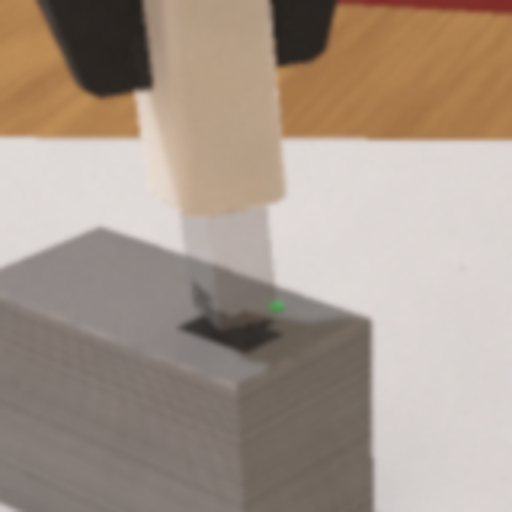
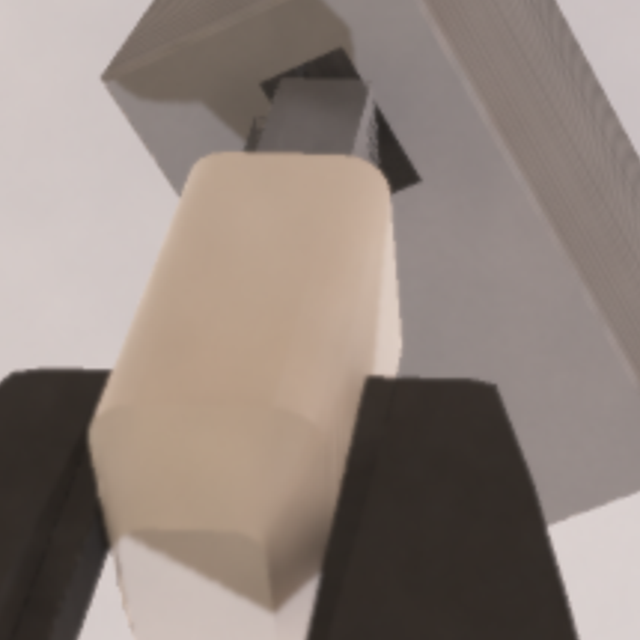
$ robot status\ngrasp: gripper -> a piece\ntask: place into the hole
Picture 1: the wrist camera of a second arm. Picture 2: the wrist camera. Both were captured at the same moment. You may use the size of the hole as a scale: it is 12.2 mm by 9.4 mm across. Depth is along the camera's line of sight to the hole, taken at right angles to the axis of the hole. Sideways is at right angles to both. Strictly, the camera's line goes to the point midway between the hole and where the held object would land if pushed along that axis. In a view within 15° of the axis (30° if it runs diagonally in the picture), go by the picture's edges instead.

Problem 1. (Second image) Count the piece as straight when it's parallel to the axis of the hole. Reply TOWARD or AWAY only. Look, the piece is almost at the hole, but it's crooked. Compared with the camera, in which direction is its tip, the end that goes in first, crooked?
TOWARD
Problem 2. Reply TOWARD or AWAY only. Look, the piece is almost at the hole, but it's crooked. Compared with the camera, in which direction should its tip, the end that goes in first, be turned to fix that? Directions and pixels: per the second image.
AWAY
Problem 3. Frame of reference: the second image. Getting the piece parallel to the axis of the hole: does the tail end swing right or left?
left
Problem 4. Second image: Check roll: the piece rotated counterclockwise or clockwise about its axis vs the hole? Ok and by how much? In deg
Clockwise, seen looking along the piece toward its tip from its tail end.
clockwise, 27 deg
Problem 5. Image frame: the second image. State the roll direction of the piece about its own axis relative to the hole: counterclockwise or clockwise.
clockwise
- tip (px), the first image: (229, 313)
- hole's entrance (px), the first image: (229, 331)
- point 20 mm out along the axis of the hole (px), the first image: (220, 178)
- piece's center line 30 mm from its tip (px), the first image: (202, 69)
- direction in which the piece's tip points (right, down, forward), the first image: [0.09, 0.88, 0.47]
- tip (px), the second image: (333, 144)
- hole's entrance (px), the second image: (341, 133)
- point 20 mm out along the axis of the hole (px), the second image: (288, 262)
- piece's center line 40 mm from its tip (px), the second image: (226, 512)
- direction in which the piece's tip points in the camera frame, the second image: [0.01, -0.59, 0.81]
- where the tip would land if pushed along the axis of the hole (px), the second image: (339, 130)
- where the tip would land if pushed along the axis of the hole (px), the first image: (231, 331)
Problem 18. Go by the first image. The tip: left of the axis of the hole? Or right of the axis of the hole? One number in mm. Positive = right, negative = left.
0.2
